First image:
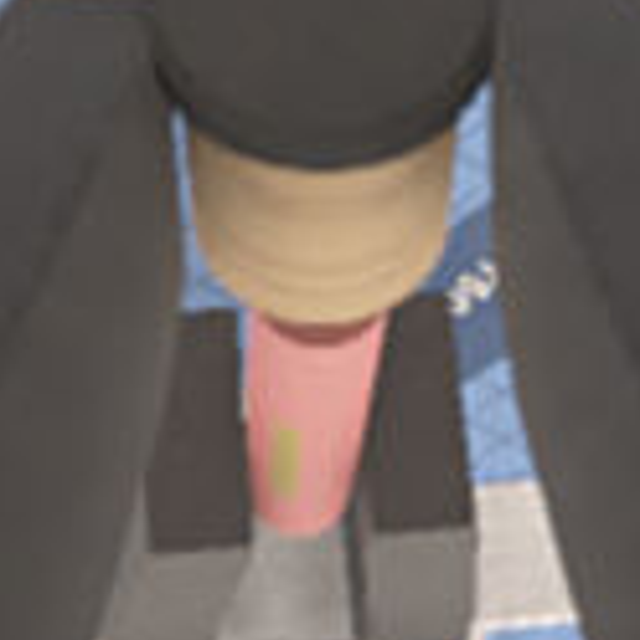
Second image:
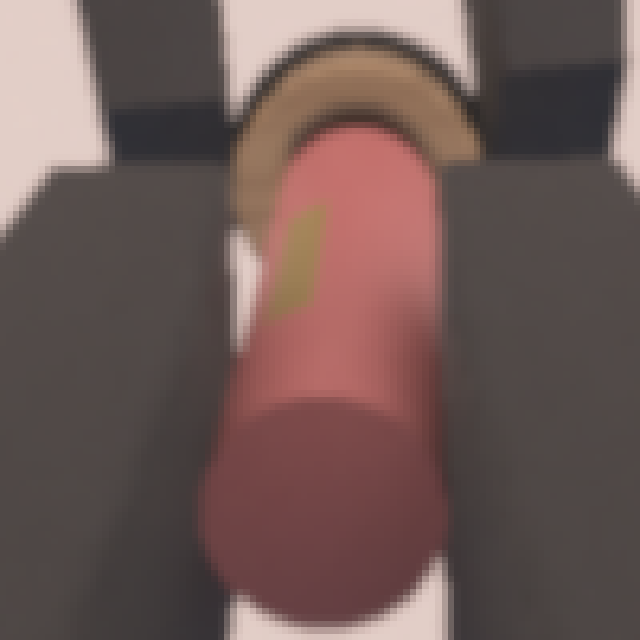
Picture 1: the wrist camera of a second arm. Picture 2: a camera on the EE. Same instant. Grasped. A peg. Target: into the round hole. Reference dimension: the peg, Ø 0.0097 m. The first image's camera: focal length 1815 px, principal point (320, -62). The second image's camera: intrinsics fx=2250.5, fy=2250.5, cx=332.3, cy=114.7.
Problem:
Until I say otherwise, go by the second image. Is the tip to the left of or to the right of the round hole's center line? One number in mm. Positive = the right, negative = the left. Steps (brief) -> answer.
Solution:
Tip at (358, 204), round hole at (358, 188)
Gap along the axis ≈ 9.8 mm
Pushed straight in, it lands at (358, 187)
Its miss has a component of 0.1 px to the right
Scale that way ≈ 15.12 px/mm
Offset = 0.1 / 15.12 = 0.0 mm
Answer: 0.0

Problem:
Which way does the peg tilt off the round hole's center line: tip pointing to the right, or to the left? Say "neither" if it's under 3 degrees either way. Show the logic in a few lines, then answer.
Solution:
Tip at (358, 204)
50 mm back along its center line: (325, 494)
If it were straight, that would be at (353, 347)
The difference has a component of 27.9 px to the left
At about 25.12 px/mm, that's 27.9 / 25.12 = 1.1 mm
Its tail end leans asin(1.1 / 50) = 1° that way, so its tip points to the right
Answer: neither

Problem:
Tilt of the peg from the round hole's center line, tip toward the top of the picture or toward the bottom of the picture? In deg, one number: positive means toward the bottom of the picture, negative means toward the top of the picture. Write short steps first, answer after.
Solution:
Tip at (358, 204)
50 mm back along its center line: (325, 494)
If it were straight, that would be at (353, 347)
The difference has a component of 149.4 px toward the bottom of the picture
At about 24.8 px/mm, that's 149.4 / 24.8 = 6.0 mm
Its tail end leans asin(6.0 / 50) = 7° that way, so its tip points toward the top of the picture
Answer: -7

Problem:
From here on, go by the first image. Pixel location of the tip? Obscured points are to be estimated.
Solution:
(320, 281)

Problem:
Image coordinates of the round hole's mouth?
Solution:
(320, 210)

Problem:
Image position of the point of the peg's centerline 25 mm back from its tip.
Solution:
(308, 393)

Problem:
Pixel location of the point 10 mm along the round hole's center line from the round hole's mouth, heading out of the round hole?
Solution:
(319, 282)

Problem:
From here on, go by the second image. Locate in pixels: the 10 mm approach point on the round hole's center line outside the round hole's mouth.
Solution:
(357, 205)

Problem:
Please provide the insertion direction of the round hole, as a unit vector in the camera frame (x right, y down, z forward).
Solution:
[0.01, -0.07, 1.00]

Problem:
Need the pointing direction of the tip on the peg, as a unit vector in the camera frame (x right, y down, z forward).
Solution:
[0.04, -0.19, 0.98]

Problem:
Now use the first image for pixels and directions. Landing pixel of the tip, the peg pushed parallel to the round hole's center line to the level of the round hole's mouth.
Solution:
(320, 210)
